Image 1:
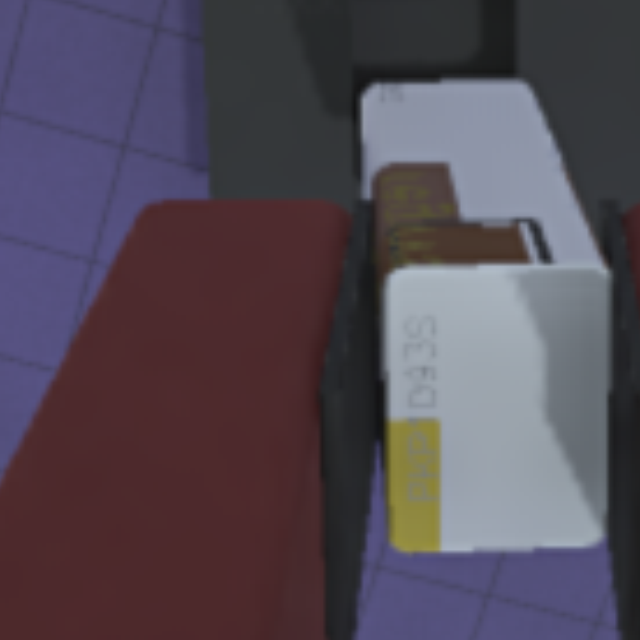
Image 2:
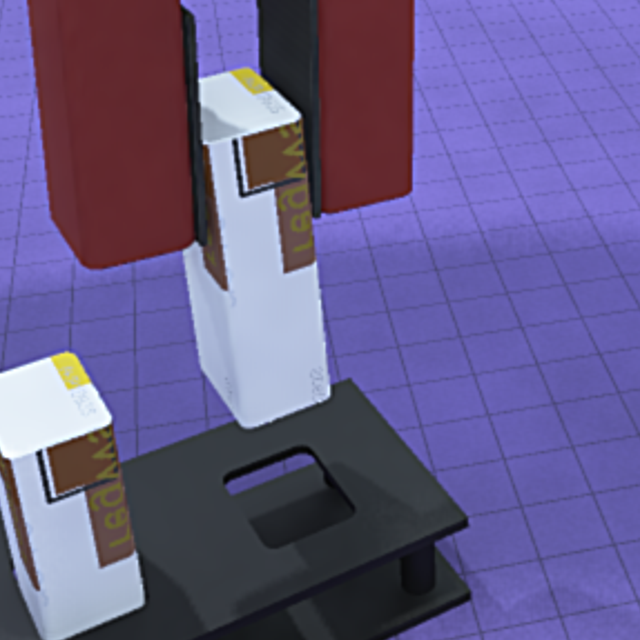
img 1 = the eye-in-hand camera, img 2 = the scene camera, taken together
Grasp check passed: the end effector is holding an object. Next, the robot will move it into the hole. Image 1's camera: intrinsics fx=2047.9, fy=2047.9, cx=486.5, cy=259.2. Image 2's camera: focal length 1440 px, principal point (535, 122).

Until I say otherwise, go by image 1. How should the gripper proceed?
Shift the object 4.0 mm toward the top of the picture. Then push it straight in.

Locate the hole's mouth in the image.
(435, 84)

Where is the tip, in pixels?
(448, 192)

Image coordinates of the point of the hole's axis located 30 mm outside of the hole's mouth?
(456, 190)

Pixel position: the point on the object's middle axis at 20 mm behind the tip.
(468, 278)

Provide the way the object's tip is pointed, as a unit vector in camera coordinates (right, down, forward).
[-0.08, -0.32, 0.95]

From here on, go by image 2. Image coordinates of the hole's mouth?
(288, 494)

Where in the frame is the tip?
(264, 380)

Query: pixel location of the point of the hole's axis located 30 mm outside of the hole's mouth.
(268, 319)

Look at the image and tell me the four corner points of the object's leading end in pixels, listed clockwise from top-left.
(197, 364), (282, 333), (334, 397), (245, 432)

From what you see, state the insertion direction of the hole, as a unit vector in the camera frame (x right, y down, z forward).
[0.01, 0.89, 0.46]

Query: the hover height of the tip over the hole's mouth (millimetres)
17.4 mm

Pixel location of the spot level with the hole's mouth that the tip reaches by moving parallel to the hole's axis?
(276, 478)

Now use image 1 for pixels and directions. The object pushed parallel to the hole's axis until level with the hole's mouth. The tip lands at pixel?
(437, 131)

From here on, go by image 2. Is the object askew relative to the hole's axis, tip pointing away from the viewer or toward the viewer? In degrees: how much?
away, 1°
